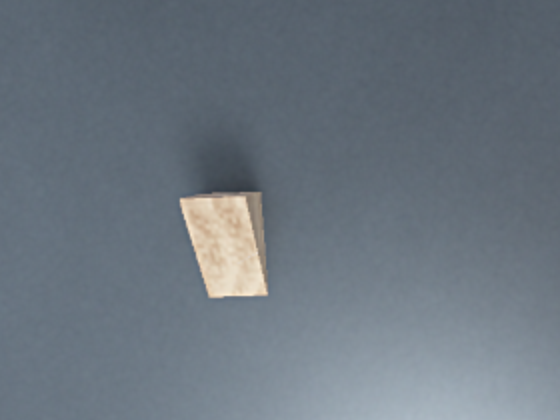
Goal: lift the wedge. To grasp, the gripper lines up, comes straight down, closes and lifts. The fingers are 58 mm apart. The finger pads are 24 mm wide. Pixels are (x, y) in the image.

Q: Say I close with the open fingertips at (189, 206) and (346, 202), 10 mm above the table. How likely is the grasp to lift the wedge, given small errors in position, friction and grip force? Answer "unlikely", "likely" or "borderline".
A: likely
